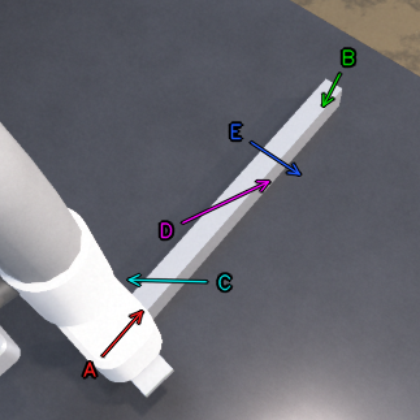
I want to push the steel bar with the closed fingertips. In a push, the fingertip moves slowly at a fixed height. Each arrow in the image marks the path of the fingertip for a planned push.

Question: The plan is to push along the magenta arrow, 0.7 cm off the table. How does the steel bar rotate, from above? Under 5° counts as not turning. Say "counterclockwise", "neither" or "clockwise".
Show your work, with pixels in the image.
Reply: The push goes from (182, 223) to (268, 181).
In the image, it goes mostly right.
The center of mass is at (243, 193).
The push's line passes through the center of mass.
Pushing right, through the center of mass, slides it with almost no turn.
Answer: neither
